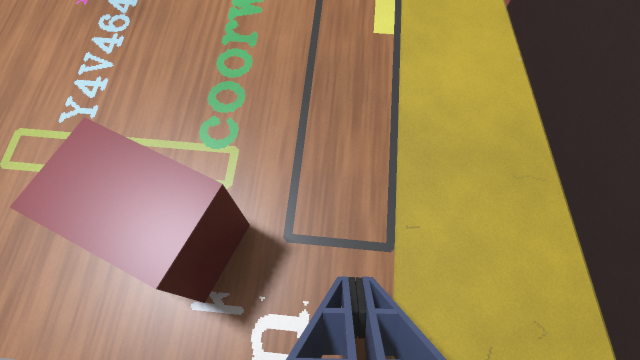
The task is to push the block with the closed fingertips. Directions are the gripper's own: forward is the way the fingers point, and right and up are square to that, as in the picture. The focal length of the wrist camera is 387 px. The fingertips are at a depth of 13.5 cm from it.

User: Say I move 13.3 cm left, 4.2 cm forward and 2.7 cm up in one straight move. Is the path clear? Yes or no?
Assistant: No

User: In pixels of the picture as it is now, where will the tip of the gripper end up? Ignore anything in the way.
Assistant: [40, 172]

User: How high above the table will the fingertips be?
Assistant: 0.0 cm
